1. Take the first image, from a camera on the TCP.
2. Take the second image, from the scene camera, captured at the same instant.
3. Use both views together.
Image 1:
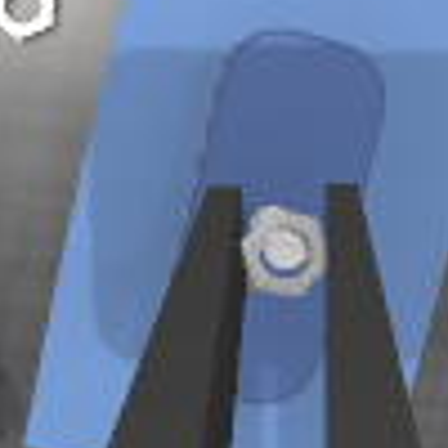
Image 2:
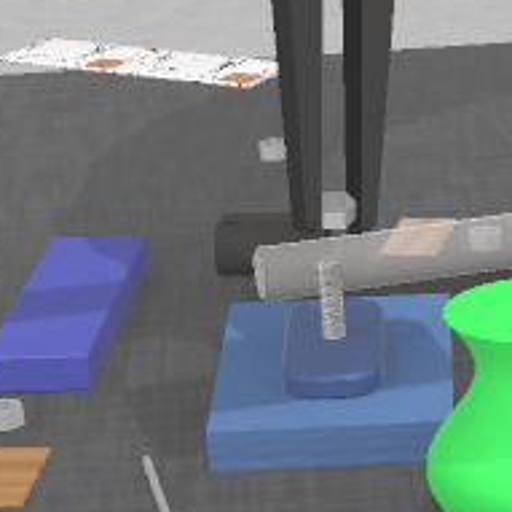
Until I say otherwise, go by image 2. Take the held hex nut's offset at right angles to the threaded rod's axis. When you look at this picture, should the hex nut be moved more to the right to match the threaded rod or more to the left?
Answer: left
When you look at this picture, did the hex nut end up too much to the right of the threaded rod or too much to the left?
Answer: right
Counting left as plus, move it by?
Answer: 2 mm
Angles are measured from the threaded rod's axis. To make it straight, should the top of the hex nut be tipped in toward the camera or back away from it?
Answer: It should be tipped 15 degrees back away from the camera.
